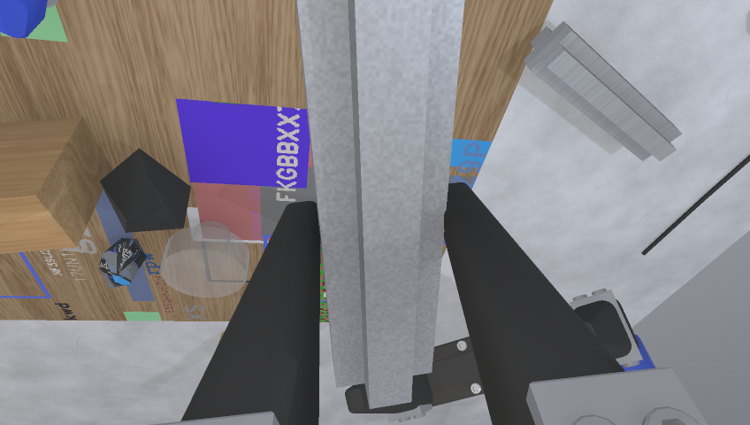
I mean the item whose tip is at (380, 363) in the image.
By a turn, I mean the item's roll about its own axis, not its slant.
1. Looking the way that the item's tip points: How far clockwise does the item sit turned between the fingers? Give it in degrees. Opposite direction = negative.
-7

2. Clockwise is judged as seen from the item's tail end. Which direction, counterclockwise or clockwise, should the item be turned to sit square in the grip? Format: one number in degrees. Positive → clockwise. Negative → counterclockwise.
7

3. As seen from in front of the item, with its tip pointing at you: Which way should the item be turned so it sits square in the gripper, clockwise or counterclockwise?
counterclockwise

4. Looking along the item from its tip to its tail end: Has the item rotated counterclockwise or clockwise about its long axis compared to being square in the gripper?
clockwise
